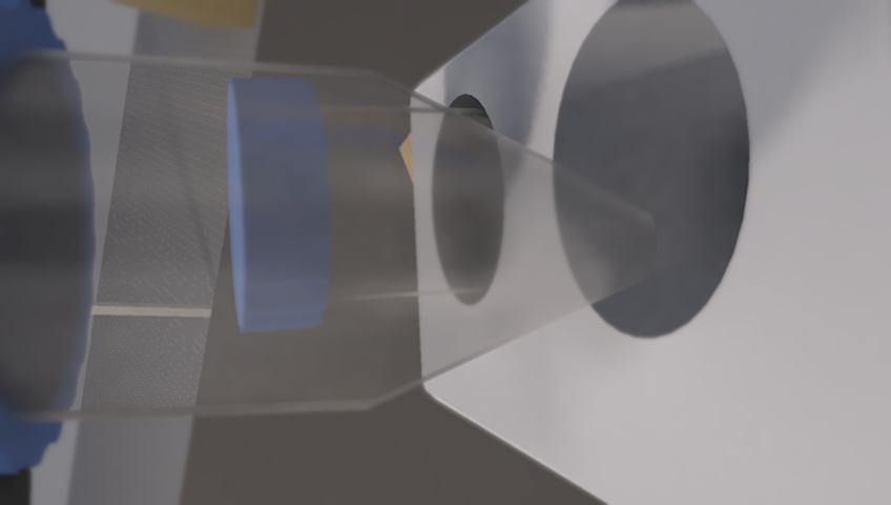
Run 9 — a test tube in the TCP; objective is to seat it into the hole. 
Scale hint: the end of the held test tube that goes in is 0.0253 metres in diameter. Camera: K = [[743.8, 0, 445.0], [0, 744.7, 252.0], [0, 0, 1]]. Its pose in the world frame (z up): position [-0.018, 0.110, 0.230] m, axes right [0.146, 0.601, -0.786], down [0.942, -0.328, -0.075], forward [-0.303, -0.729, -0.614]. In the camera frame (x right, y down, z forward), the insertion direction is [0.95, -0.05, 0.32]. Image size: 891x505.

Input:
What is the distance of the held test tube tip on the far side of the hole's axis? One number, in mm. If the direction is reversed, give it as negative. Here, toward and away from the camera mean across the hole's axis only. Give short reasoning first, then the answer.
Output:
Tip at [637, 242], hole at [630, 168]
Gap along the axis ≈ 0.4 mm
Pushed straight in, it lands at [642, 242]
Its miss has a component of 11.4 px towards the camera
Scale that way ≈ 6.66 px/mm
Offset = 11.4 / 6.66 = 1.7 mm
Answer: -1.7

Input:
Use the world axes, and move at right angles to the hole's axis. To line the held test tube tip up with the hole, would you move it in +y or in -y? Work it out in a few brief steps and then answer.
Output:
Move down in the image ≈ -6.3 mm, along [0.93, -0.35, -0.13]
Move away from the camera ≈ 1.7 mm, along [-0.38, -0.87, -0.33]
y: -6.3 × -0.35 + 1.7 × -0.87 = 0.7 mm
Answer: +y

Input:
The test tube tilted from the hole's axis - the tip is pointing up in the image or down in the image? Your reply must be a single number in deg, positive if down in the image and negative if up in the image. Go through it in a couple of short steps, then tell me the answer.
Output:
Tip at [637, 242]
30 mm back along its center line: [268, 238]
If it were straight, that would be at [270, 260]
The difference has a component of 19.7 px up in the image
At about 13.81 px/mm, that's 19.7 / 13.81 = 1.4 mm
Its rear end leans asin(1.4 / 30) = 3° that way, so its tip points down in the image
Answer: 3

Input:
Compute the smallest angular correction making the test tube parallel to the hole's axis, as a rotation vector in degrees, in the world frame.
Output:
[-4, 4, 2]

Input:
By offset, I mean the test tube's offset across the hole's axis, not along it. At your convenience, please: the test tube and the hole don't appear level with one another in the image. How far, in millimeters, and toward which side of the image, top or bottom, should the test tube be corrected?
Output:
Toward the top, 6.3 mm

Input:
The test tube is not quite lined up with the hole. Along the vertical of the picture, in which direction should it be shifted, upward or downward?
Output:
Upward

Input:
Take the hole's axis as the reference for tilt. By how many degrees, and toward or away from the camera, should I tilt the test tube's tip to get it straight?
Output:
6 degrees, away from the camera.

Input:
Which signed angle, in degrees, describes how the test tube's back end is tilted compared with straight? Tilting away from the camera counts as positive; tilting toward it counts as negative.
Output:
+6°

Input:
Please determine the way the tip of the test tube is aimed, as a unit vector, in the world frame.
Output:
[0.08, 0.42, -0.90]
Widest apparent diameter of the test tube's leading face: 76 px
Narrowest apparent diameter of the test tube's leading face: 36 px
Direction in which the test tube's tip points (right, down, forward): [0.97, 0.01, 0.23]
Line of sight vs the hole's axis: 57 degrees
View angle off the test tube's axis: 62 degrees
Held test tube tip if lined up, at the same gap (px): [625, 168]
